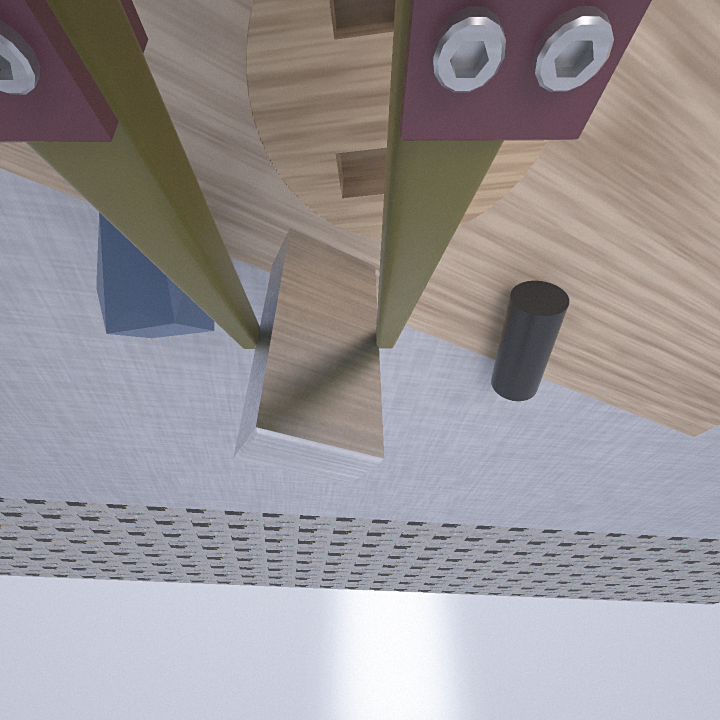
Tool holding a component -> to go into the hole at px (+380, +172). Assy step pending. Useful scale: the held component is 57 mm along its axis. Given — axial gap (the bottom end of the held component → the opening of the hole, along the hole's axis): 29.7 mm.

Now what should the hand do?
Swing the component's rear end 4° towards the camera, pivoting on its leading end. Roll it 36° counterclockwise, as seen from its rear end. Move the component 15.3 mm right and 12.6 mm towards the camera. Then guide it straight in.
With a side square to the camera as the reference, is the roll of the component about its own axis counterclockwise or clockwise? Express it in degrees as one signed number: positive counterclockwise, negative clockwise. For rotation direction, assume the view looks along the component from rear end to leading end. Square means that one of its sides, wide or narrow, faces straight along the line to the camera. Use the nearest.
-22
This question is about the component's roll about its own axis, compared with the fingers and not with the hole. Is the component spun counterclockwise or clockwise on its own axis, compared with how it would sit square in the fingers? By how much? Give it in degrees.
clockwise, 29°
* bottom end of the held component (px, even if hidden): (323, 263)
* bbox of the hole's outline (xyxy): [335, 143, 423, 198]
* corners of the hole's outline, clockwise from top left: (335, 153), (423, 143), (422, 189), (342, 198)
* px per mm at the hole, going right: 3.3
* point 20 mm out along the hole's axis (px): (382, 204)
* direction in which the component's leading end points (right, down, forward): [-0.01, -0.78, 0.63]
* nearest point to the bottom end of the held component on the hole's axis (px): (384, 223)
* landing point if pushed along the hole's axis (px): (329, 210)
